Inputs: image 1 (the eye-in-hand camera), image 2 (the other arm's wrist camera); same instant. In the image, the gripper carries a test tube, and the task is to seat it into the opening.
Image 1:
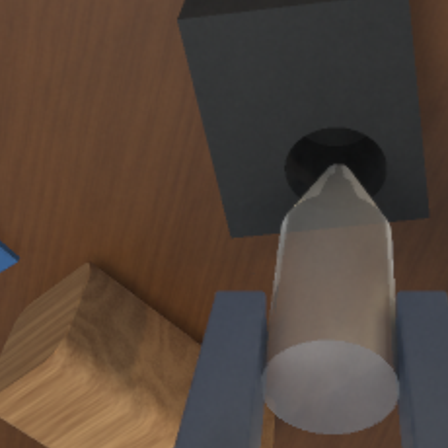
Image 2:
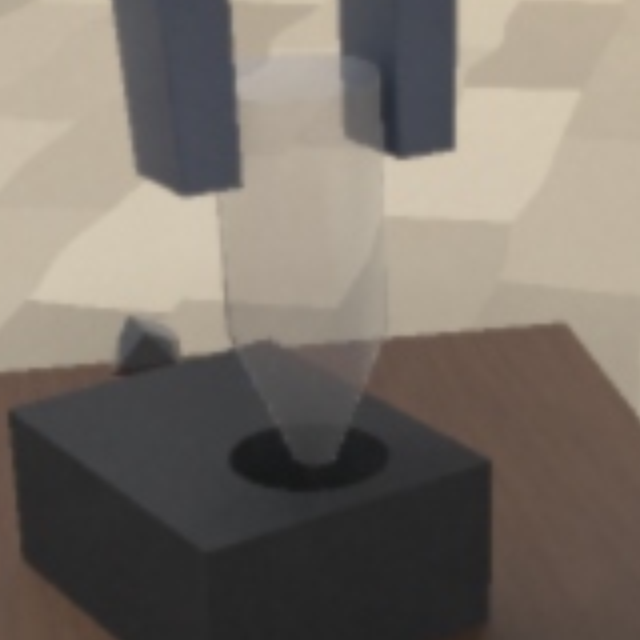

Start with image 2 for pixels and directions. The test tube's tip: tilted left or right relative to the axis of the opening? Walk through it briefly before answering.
Tip at (315, 456)
50 mm back along its center line: (297, 164)
If it were straight, that would be at (307, 162)
The difference has a component of 9.6 px left
At about 6.51 px/mm, that's 9.6 / 6.51 = 1.5 mm
Its rear end leans asin(1.5 / 50) = 2° that way, so its tip points right
Answer: right
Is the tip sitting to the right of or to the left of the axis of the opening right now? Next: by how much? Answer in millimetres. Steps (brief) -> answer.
Tip at (315, 456), opening at (308, 456)
Gap along the axis ≈ 0.3 mm
Pushed straight in, it lands at (315, 458)
Its miss has a component of 6.8 px right
Scale that way ≈ 6.09 px/mm
Offset = 6.8 / 6.09 = 1.1 mm
Answer: right, 1.1 mm
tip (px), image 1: (338, 174)
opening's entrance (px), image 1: (335, 169)
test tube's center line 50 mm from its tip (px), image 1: (332, 329)
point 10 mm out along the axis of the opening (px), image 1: (336, 194)
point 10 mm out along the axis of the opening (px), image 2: (307, 400)
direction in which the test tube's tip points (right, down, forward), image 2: [0.07, 0.90, 0.44]
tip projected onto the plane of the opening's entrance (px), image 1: (338, 173)
